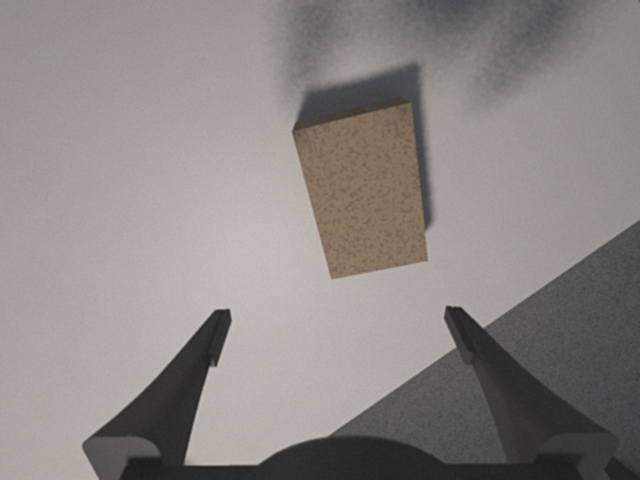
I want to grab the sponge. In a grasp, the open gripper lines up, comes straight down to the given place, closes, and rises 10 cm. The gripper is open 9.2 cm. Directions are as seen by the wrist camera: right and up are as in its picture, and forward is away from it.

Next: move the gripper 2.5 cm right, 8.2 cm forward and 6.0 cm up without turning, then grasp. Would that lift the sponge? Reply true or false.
true

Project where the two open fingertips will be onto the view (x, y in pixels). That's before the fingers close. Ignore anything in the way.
(300, 198) and (439, 196)

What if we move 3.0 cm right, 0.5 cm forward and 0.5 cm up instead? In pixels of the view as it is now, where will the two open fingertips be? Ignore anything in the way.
(300, 301) and (507, 298)
